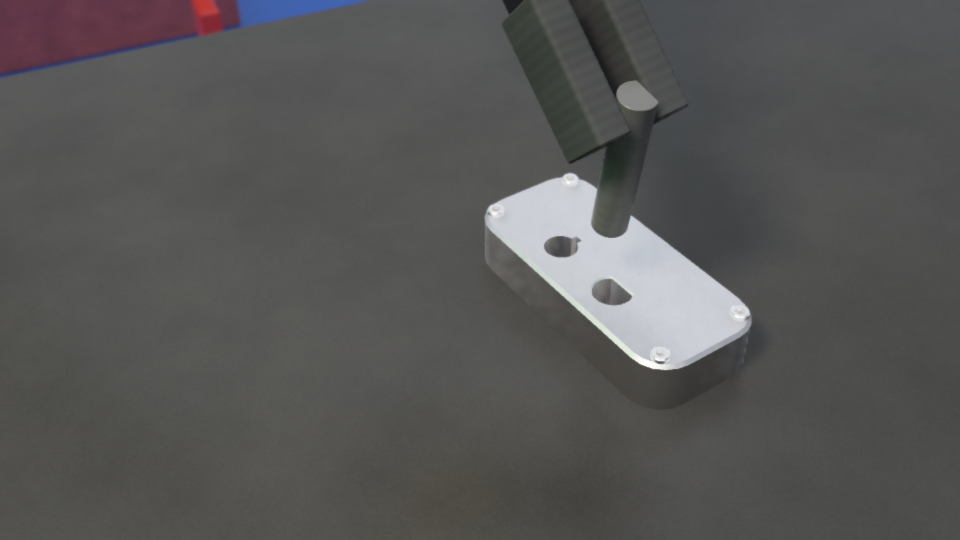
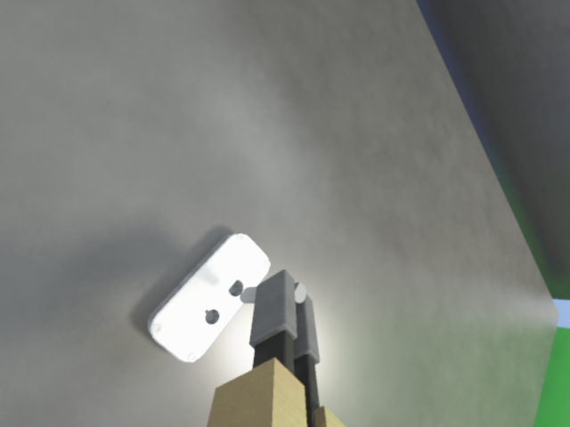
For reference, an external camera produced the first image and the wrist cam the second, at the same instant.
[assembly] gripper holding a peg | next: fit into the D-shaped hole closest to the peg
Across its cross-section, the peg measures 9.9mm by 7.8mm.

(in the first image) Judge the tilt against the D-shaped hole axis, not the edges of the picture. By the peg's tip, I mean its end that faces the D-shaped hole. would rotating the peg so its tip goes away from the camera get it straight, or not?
no

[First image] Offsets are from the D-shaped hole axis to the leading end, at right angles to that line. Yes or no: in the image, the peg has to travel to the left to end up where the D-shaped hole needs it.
No

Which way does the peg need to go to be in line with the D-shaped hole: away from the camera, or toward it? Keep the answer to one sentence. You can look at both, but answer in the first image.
It needs to go toward the camera.

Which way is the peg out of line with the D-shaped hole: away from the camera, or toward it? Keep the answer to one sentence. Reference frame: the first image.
It is out of line away from the camera.

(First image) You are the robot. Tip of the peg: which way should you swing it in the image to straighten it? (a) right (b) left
a

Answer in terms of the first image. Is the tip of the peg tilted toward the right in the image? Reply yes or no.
no
